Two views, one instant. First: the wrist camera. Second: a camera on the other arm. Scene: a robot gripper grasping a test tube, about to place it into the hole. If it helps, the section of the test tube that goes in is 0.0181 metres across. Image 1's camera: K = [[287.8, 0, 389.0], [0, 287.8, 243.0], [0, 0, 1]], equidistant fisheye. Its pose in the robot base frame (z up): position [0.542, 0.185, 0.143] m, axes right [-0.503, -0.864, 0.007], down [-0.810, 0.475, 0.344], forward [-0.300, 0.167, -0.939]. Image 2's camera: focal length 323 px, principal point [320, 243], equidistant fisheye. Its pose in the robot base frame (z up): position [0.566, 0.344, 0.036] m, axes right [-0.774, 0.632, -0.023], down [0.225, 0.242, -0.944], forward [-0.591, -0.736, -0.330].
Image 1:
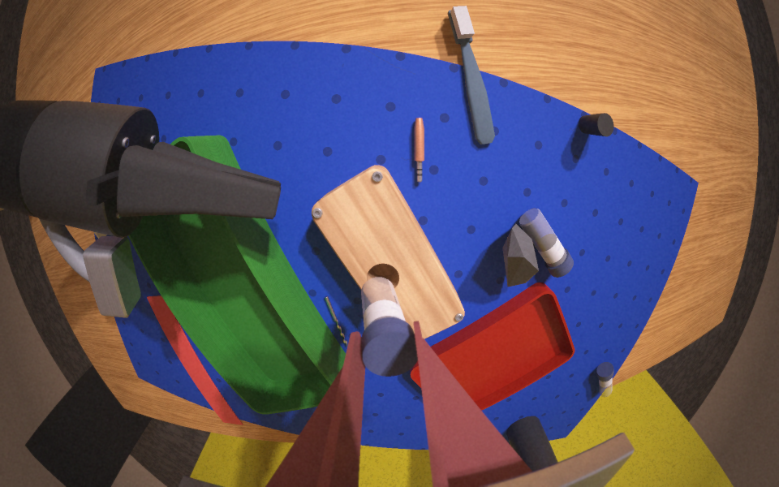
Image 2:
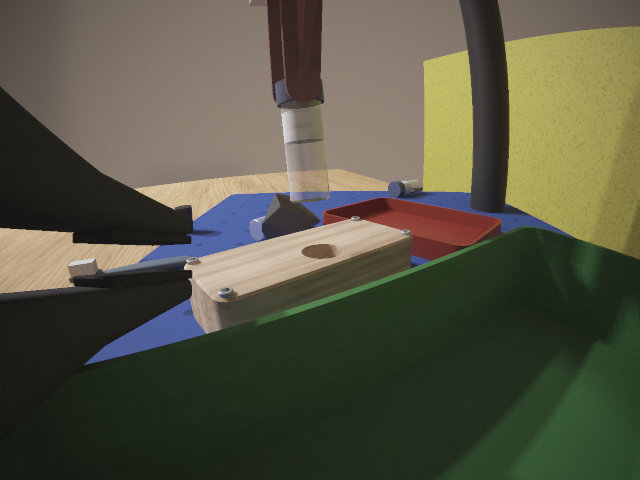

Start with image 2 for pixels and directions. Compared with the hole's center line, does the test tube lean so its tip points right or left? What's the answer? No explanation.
right
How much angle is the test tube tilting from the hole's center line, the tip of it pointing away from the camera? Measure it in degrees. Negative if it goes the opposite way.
-6
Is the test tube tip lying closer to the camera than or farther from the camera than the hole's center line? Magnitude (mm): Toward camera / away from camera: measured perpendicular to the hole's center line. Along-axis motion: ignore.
3.2 mm closer
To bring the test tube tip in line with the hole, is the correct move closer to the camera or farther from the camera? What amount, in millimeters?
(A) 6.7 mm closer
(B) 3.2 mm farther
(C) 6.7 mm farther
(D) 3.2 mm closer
B
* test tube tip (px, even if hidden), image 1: [377, 291]
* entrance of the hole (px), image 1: [383, 278]
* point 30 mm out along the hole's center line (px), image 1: [382, 303]
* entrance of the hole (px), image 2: [322, 250]
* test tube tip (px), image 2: [310, 200]
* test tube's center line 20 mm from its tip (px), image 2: [306, 157]
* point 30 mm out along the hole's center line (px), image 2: [320, 190]
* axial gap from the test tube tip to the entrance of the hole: 26.1 mm
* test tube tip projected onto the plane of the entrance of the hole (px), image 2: [312, 253]
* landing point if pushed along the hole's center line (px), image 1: [379, 270]
